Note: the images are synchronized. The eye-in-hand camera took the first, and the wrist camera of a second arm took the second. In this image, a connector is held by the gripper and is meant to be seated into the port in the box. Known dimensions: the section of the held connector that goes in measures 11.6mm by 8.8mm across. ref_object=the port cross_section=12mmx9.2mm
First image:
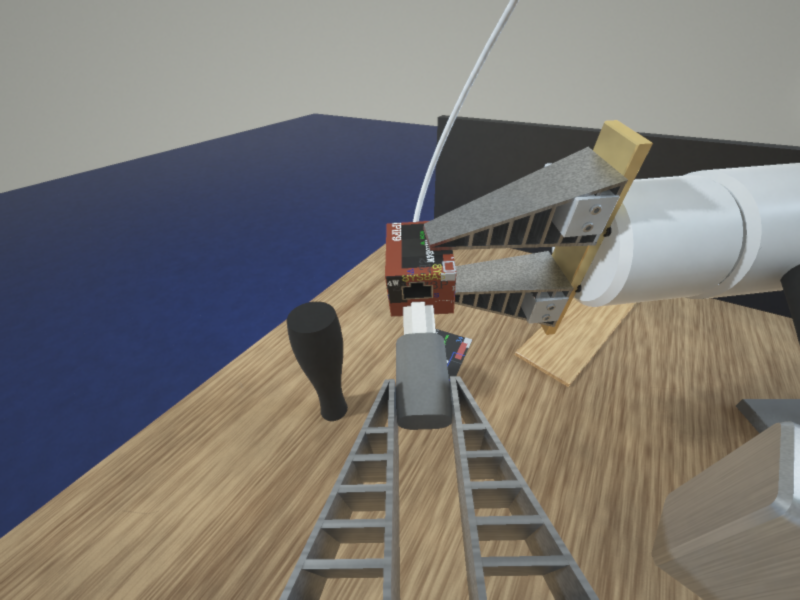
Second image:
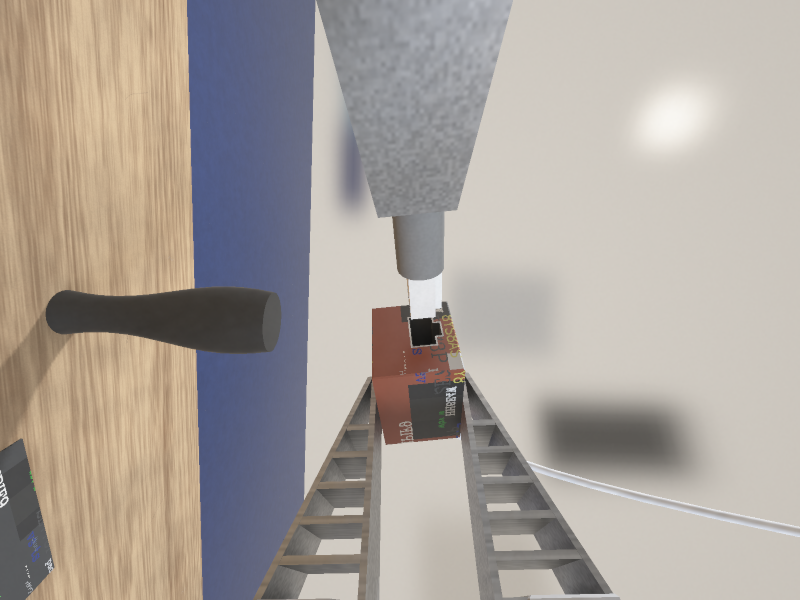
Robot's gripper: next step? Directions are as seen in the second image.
It's lined up and straight, so push it straight in.
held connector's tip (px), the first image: (418, 311)
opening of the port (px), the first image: (417, 292)
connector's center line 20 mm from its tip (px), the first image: (420, 353)
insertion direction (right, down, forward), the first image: [-0.01, -0.73, 0.68]
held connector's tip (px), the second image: (421, 304)
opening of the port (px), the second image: (422, 330)
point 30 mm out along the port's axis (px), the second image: (418, 245)
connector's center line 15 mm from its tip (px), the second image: (419, 260)
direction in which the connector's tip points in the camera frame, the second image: [0.07, 0.76, 0.65]
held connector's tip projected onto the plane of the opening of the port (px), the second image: (422, 330)
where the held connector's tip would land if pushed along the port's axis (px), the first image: (417, 292)
